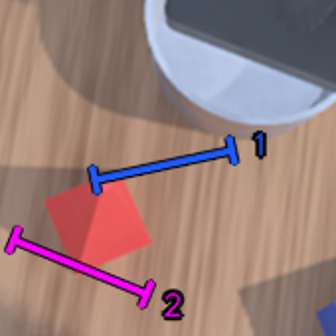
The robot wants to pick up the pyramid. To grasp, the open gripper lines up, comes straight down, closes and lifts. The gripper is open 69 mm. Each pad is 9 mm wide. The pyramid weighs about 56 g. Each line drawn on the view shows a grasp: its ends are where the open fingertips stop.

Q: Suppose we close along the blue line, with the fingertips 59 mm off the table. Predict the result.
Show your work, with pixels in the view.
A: Open fingertips: [94, 179] and [232, 150]
Way in: a finger hits the pyramid at [98, 180].
Answer: A finger hits the pyramid on the way in.
